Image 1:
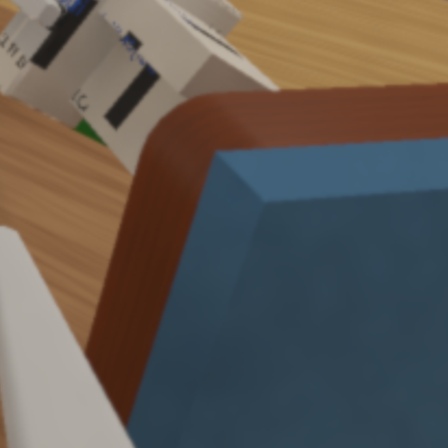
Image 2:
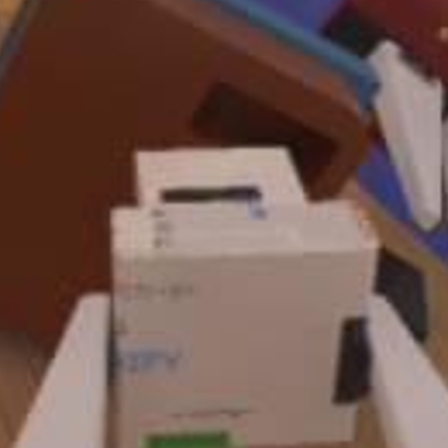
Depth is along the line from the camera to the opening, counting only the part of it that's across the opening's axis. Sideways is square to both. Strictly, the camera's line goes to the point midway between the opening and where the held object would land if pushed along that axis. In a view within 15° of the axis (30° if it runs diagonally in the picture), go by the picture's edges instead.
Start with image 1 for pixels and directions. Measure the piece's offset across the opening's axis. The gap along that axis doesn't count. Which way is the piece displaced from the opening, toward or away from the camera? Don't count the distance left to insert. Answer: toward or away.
away
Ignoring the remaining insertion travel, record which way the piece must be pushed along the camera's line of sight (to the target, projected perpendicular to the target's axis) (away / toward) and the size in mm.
Toward, 9 mm
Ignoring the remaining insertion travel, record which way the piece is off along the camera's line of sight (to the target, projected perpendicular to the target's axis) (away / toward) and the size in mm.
Away, 9 mm
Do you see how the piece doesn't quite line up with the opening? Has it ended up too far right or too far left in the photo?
It's ended up too far right.
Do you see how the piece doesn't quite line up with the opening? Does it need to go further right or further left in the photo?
It needs to go further left.
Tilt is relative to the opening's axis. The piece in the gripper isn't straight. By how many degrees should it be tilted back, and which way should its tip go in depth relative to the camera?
4°, tip toward the camera
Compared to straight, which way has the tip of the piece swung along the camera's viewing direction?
Away from the camera
